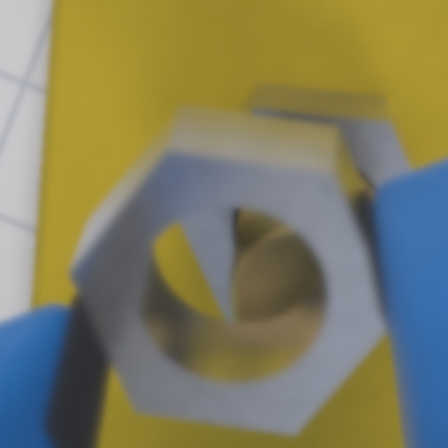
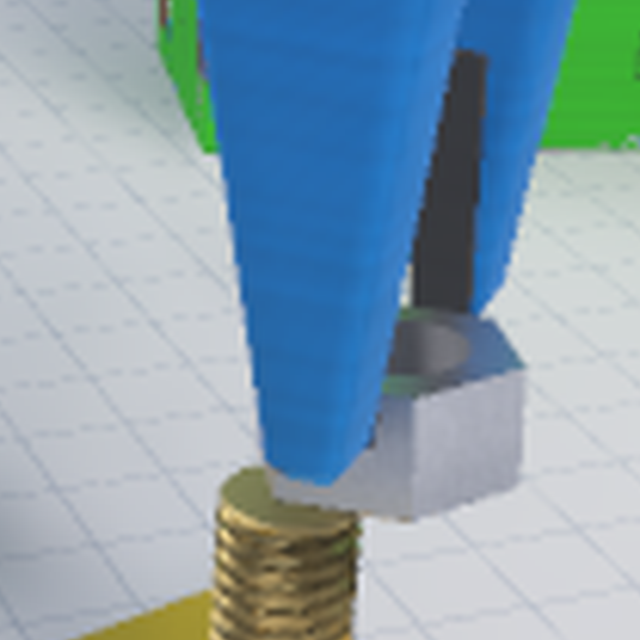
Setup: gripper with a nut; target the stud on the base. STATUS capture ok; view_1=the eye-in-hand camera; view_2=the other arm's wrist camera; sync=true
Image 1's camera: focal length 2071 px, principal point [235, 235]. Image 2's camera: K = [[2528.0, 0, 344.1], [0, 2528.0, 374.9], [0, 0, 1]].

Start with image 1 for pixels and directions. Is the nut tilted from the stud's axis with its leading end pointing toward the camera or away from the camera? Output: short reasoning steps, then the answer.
Leading end at [242, 240]
10 mm back along its center line: [230, 307]
If it were straight, that would be at [235, 292]
The difference has a component of 15.4 px away from the camera
At about 17.25 px/mm, that's 15.4 / 17.25 = 0.9 mm
Its rear end leans asin(0.9 / 10) = 5° that way, so its leading end points toward the camera
=> Toward

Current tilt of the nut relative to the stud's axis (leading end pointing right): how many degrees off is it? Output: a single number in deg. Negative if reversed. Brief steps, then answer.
Leading end at [242, 240]
10 mm back along its center line: [230, 307]
If it were straight, that would be at [235, 292]
The difference has a component of 4.3 px left
At about 18.15 px/mm, that's 4.3 / 18.15 = 0.2 mm
Its rear end leans asin(0.2 / 10) = 1° that way, so its leading end points right
=> 1

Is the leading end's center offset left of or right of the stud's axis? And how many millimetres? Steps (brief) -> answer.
Leading end at [242, 240], stud at [308, 301]
Gap along the axis ≈ 2.4 mm
Pushed straight on, it lands at [243, 229]
Its miss has a component of 69.2 px left
Scale that way ≈ 16.39 px/mm
Offset = 69.2 / 16.39 = 4.2 mm
=> Left, 4.2 mm

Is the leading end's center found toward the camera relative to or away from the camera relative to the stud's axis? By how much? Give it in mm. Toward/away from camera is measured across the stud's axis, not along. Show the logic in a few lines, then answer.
Image 1: leading end at [242, 240], stud at [308, 301]
Image 2: leading end at [384, 468], stud at [290, 493]
Let g be the gap along the axis, d the offset away from image 1's camera, and s the offset to the right in image 1
s ≈ -4.2 mm
In image 1 it looks -3.5 mm out along the axis: 0.31 g + 0.95 d + 0.05 s = -3.5
In image 2 it looks 2.0 mm out along the axis: 0.88 g + 0.34 d - 0.33 s = 2.0
Solving: g = 2.3 mm, d = -4.2 mm
=> Toward, 4.2 mm
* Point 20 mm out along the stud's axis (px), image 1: [306, 421]
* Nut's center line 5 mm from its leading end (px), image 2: [386, 397]
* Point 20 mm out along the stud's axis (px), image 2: [309, 212]
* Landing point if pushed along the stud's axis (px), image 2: [381, 500]
